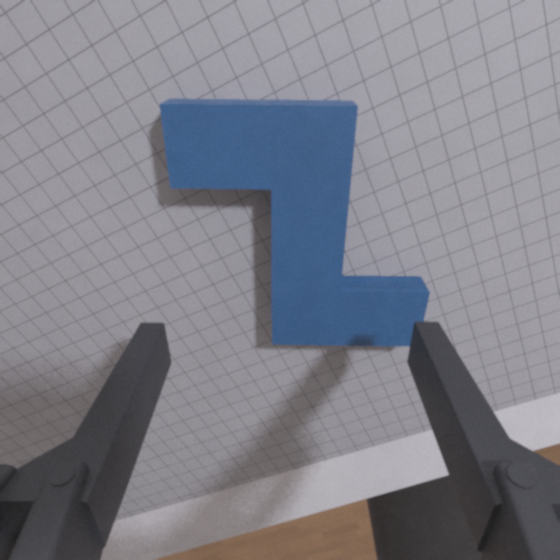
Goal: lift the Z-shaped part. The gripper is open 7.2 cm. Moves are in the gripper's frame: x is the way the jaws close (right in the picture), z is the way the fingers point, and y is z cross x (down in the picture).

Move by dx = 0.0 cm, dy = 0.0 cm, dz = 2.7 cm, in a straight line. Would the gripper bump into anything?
Yes

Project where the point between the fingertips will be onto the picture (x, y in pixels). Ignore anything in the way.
(288, 294)

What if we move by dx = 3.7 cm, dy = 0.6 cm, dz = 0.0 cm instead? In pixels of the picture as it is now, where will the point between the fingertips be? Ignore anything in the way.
(410, 357)

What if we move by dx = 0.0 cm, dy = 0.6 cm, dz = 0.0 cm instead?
(288, 358)
